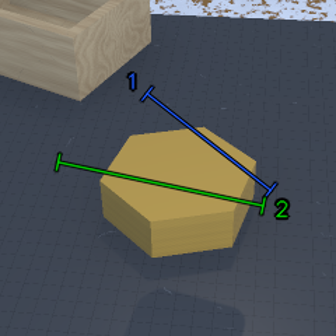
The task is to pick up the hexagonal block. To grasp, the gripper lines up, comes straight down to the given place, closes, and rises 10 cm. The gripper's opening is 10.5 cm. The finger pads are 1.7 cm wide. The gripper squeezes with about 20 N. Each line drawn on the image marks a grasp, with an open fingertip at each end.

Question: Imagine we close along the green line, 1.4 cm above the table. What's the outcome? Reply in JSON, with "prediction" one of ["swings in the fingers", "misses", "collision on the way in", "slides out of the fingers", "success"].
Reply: {"prediction": "success"}
